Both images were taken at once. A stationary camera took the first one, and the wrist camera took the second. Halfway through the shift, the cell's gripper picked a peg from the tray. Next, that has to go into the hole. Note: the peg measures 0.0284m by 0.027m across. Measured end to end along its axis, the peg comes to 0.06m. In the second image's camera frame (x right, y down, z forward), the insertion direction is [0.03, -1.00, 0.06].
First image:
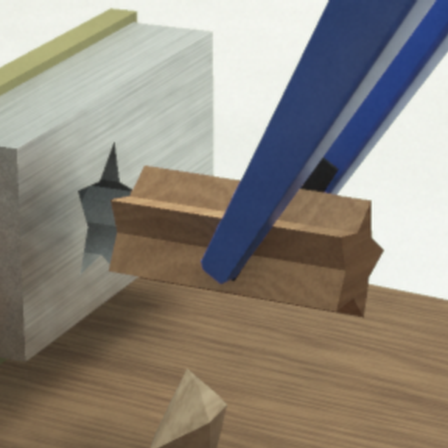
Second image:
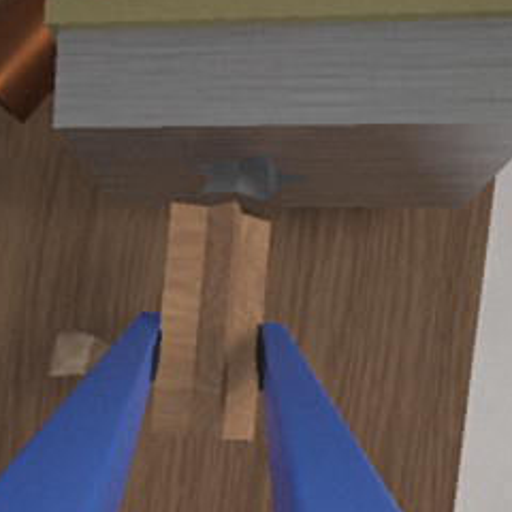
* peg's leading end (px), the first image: (133, 225)
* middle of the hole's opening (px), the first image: (105, 214)
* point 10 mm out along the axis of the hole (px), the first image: (142, 219)
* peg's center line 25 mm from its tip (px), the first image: (225, 241)
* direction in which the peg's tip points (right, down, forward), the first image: [-0.89, -0.19, 0.42]
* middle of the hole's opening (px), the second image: (247, 178)
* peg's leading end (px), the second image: (216, 217)
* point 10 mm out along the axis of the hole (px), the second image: (246, 213)
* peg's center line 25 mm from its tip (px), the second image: (209, 306)
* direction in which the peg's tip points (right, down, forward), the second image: [0.09, -0.99, 0.06]
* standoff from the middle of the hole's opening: 11.5 mm
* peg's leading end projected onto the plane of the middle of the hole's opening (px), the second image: (218, 177)
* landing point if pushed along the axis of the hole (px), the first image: (91, 219)
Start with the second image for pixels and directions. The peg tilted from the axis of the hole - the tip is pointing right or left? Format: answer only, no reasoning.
right
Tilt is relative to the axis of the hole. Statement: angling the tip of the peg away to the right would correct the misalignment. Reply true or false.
false
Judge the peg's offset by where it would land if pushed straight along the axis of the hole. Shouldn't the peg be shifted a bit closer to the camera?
No
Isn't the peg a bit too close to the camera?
Yes
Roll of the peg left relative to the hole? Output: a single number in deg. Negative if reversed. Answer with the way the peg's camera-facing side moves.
-6
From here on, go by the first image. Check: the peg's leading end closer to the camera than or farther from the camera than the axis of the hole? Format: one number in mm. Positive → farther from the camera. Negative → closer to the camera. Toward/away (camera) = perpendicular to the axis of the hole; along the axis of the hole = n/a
-7.9
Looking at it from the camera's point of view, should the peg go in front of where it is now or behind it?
behind
